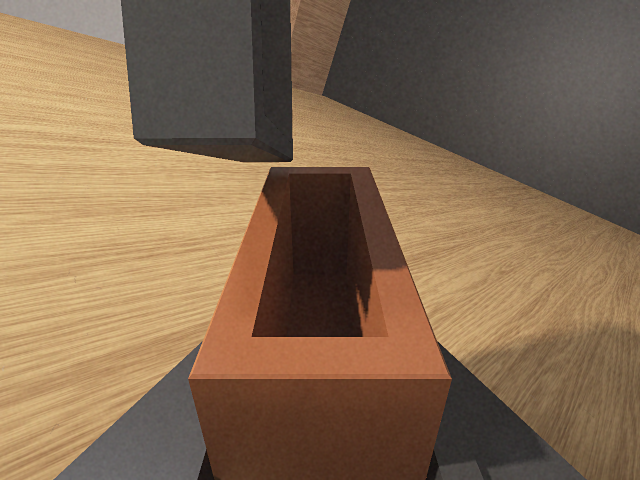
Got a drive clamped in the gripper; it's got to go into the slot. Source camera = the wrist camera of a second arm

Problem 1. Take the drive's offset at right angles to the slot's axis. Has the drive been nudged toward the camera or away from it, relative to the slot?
Away from it

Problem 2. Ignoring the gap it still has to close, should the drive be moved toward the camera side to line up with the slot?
Yes

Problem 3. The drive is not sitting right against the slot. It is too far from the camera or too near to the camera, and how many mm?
Too far from the camera, by 10.3 mm.

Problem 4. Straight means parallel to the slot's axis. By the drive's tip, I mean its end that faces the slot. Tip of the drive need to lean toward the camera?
No

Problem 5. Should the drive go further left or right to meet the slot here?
right
